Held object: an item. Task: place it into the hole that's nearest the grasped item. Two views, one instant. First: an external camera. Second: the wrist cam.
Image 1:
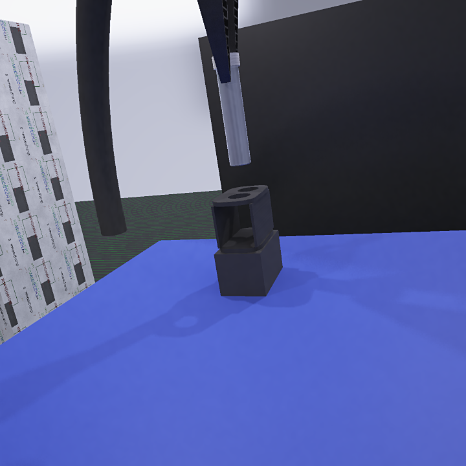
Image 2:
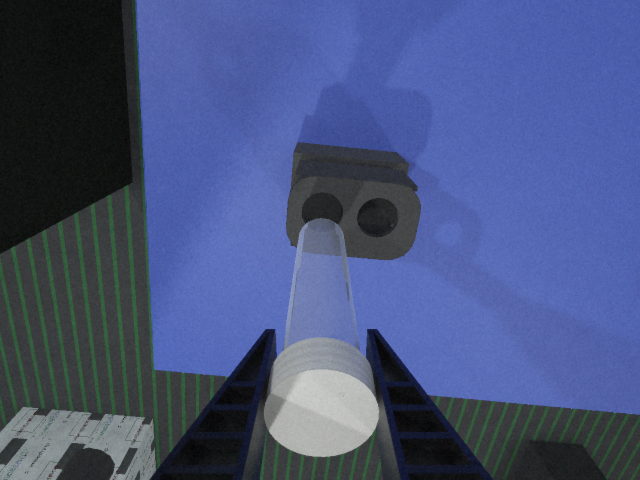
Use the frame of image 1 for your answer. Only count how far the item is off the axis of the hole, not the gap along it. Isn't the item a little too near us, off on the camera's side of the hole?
No
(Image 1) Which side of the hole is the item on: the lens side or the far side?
the far side
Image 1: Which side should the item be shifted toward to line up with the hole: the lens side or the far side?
the lens side
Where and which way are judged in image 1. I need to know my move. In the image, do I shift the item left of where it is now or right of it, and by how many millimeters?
Right of it, 4.9 mm
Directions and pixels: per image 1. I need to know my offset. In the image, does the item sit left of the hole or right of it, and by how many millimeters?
Left of it, 4.9 mm
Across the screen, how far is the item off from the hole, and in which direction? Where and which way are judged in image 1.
4.9 mm to the left
